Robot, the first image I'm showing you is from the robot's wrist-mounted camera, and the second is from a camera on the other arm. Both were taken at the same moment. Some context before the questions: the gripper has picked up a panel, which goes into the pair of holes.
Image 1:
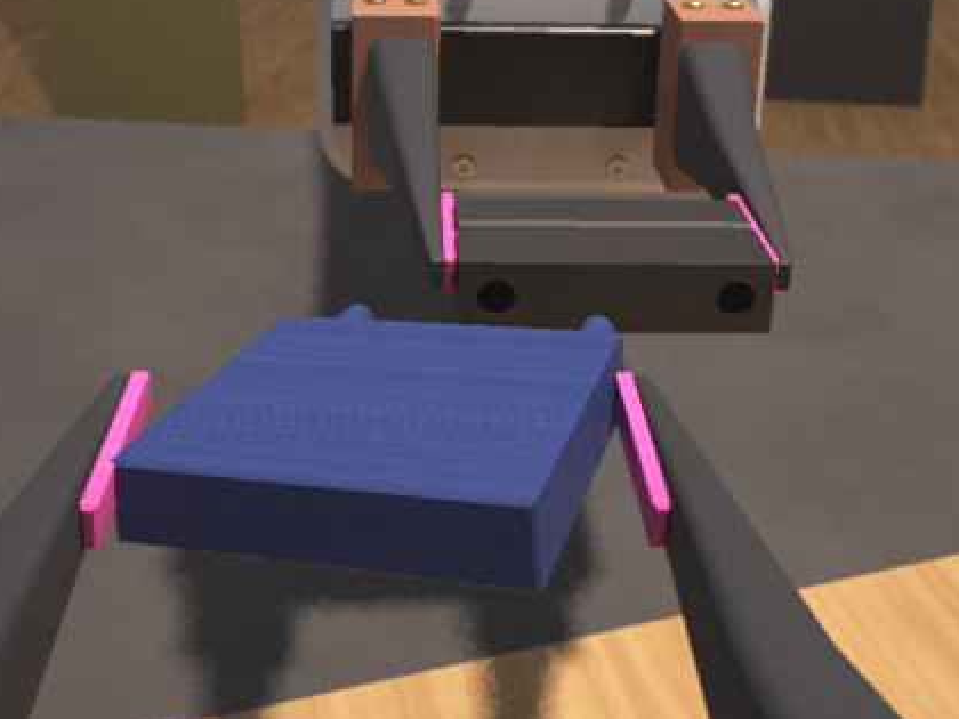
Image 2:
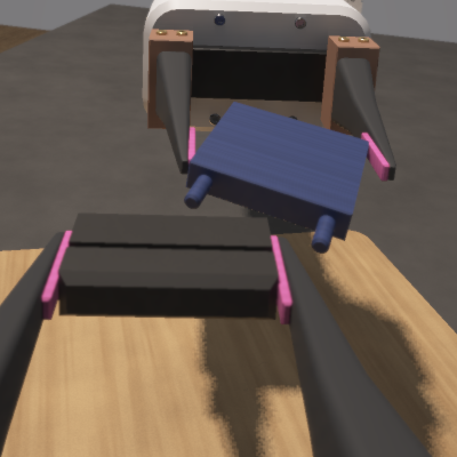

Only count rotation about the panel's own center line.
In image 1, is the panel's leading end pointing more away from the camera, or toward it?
Away
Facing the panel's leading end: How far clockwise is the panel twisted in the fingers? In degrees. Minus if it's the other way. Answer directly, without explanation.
5.8
